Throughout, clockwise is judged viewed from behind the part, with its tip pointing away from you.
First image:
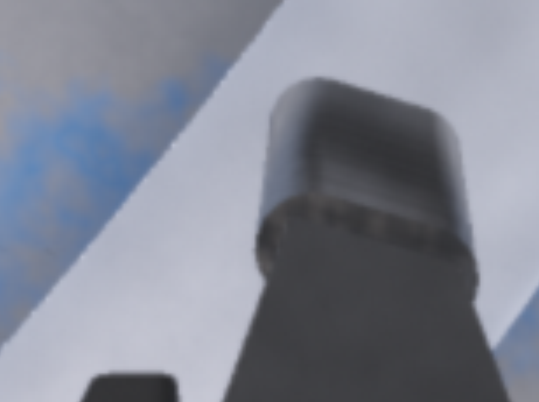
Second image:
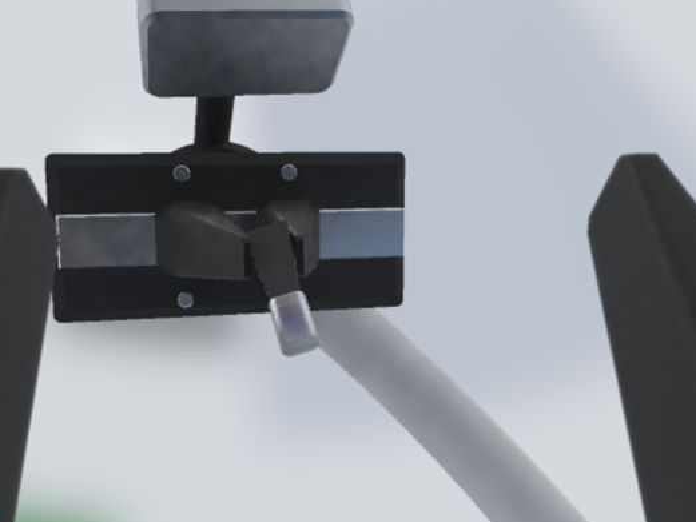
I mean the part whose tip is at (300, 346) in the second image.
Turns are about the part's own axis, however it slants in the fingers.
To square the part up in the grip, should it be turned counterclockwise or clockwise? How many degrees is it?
19° counterclockwise
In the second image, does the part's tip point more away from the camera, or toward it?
Toward
